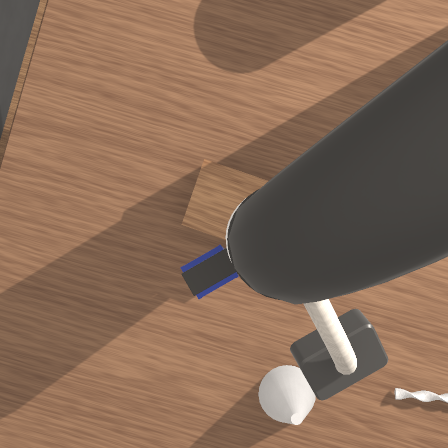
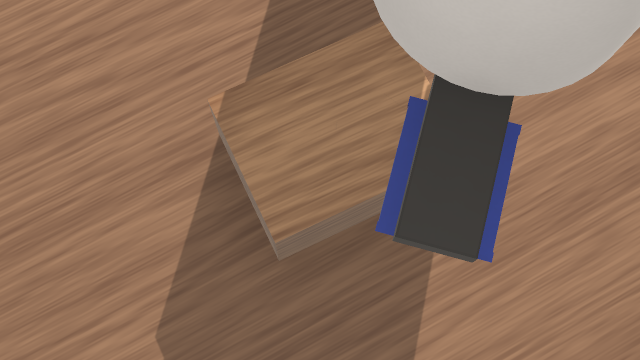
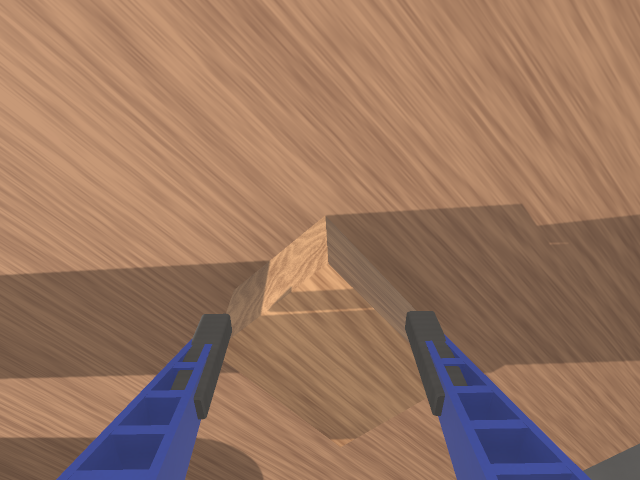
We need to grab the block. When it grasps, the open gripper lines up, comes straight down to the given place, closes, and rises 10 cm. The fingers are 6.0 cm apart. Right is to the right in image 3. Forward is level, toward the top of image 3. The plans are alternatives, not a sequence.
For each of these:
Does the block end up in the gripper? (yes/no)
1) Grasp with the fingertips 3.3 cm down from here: no
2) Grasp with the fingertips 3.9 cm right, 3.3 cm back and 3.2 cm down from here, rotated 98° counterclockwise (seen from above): no
